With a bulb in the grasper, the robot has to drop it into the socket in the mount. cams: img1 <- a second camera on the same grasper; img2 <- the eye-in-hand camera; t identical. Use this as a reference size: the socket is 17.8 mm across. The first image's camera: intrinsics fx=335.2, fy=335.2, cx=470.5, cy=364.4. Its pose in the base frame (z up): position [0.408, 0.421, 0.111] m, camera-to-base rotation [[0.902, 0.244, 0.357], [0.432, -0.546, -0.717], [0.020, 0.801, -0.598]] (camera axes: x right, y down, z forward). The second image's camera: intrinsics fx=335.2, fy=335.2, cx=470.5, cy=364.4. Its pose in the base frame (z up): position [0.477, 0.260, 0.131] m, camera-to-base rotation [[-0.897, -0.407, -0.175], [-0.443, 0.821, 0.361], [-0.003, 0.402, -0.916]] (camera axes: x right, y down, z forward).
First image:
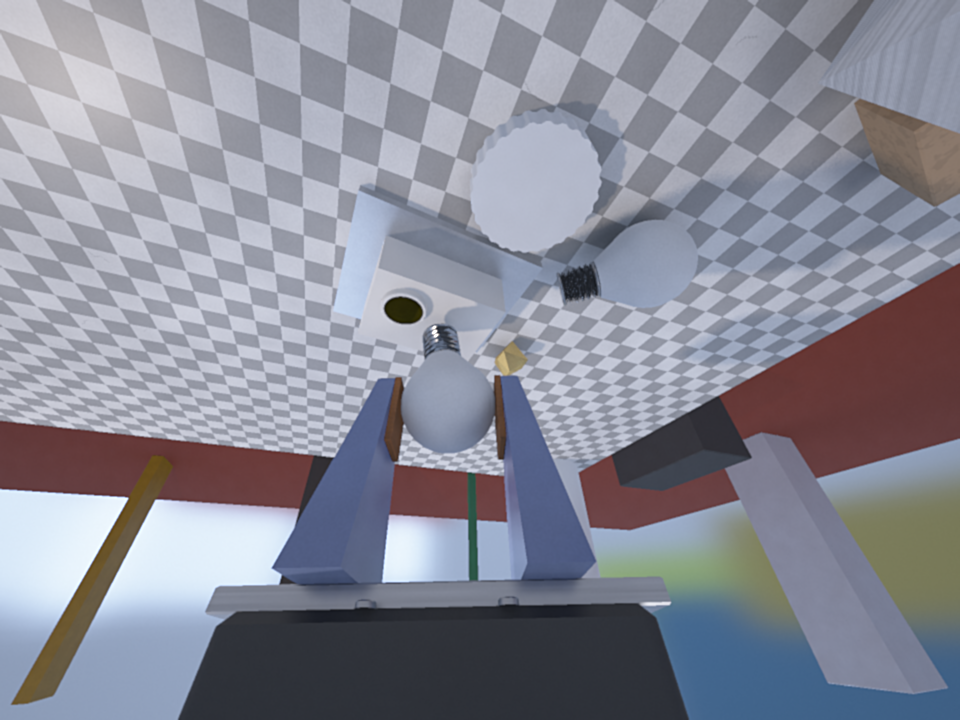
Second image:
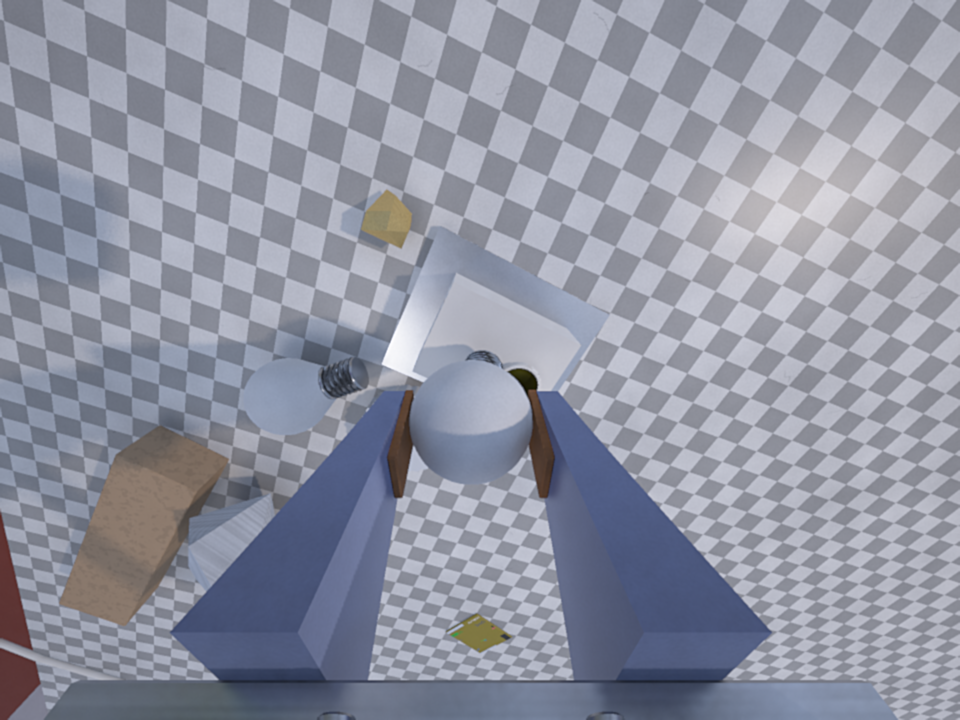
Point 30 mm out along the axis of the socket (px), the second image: x=528, y=424
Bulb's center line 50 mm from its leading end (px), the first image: x=451, y=430
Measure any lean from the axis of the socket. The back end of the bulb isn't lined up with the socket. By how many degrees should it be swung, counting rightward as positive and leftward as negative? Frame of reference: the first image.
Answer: -7°
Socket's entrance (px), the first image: x=403, y=311
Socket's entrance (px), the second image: x=518, y=386
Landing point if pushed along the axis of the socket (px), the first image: x=440, y=327
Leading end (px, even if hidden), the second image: x=483, y=367
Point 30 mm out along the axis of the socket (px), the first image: x=396, y=363
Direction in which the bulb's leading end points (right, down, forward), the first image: [-0.15, -0.78, 0.61]
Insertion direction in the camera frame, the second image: [0.00, -0.40, 0.92]
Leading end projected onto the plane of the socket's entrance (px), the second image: x=482, y=363
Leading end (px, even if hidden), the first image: x=440, y=335
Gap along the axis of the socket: 5.0 mm
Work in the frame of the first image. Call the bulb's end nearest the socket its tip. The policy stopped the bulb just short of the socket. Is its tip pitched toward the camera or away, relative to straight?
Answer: Its tip is pitched away from the camera.
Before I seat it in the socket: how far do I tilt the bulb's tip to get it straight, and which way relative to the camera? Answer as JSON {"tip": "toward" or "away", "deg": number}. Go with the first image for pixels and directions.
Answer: {"tip": "toward", "deg": 2}
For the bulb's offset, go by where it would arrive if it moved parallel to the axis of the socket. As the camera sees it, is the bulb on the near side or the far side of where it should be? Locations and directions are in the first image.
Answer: the far side
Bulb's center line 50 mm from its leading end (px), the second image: x=465, y=442
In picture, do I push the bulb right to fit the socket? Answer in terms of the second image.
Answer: Yes
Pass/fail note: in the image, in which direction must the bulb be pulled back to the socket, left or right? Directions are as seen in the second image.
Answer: Right
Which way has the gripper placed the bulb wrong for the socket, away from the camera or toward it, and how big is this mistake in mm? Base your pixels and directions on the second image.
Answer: Toward the camera, 14.1 mm.
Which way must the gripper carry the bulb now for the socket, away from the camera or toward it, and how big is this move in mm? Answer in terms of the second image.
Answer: Away from the camera, 14.1 mm.
